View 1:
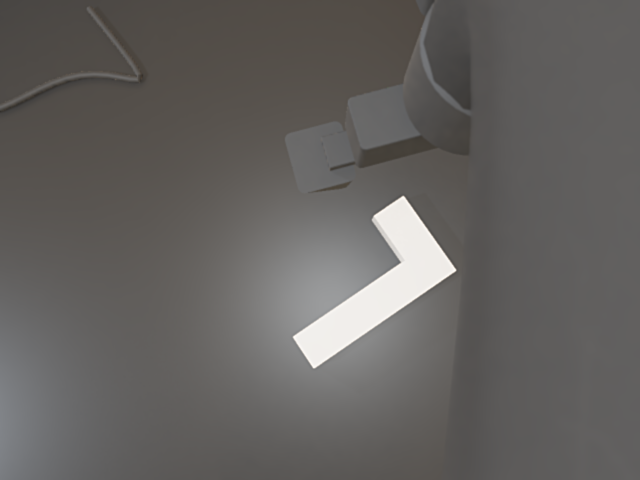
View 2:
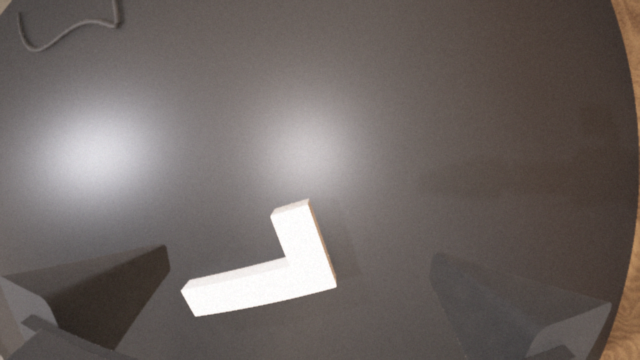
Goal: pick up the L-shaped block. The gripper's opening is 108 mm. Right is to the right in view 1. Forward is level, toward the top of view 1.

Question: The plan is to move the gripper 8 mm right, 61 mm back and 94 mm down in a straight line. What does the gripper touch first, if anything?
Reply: Nothing
